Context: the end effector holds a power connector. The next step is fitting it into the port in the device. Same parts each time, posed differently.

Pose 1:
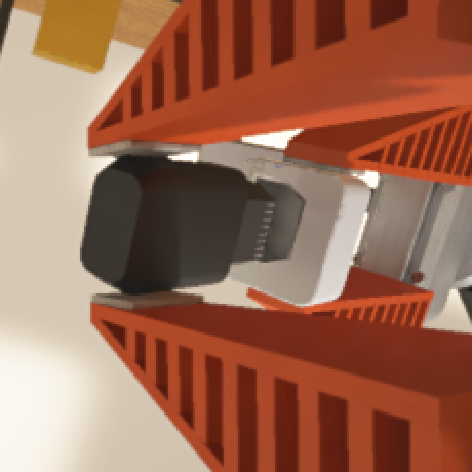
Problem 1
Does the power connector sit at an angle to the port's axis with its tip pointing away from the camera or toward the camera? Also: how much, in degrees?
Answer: 0°
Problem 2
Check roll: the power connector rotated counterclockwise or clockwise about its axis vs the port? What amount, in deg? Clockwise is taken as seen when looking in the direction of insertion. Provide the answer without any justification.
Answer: 0°
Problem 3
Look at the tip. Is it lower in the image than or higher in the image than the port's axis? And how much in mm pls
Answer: 0 mm
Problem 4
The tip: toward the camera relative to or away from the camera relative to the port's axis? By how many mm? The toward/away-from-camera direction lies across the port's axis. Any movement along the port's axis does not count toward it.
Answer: 0 mm
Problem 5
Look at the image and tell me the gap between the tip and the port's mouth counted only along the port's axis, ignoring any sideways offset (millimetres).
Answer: 13 mm

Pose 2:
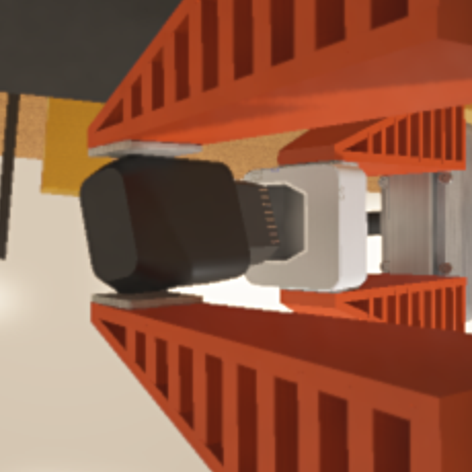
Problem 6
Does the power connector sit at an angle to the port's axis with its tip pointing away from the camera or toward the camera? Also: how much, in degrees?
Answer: 0°
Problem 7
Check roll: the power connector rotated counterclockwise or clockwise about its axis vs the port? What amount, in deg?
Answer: Counterclockwise, 13°
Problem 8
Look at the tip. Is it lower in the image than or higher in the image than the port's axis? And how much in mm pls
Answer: 0 mm
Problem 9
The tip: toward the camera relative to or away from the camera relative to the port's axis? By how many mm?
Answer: Toward, 6 mm
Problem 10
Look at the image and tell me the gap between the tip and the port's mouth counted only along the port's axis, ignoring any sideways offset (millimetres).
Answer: 26 mm
